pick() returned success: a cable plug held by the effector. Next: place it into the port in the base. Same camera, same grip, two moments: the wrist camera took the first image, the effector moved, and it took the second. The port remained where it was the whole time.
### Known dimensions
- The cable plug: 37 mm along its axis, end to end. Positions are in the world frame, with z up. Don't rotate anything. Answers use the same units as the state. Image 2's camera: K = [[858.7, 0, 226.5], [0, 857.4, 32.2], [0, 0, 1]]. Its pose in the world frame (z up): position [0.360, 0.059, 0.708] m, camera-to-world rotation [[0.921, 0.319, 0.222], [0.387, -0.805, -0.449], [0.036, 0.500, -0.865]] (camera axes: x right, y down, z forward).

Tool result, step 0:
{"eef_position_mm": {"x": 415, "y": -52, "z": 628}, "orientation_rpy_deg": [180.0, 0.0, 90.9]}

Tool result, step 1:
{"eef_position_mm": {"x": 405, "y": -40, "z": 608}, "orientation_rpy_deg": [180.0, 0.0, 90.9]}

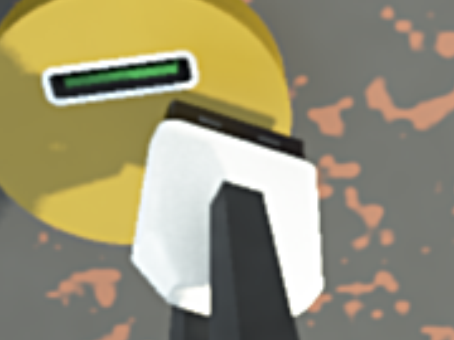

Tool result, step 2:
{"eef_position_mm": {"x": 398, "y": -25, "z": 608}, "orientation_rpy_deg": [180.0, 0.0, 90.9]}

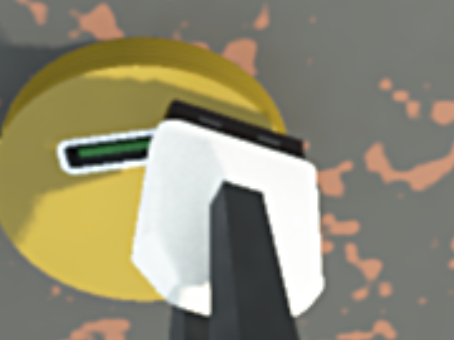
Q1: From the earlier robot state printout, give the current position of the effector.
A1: {"x": 398, "y": -25, "z": 608}
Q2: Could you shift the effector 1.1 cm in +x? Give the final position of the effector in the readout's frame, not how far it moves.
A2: {"x": 409, "y": -25, "z": 608}
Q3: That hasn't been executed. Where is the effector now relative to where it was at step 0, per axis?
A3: {"x": -17, "y": 27, "z": -20}
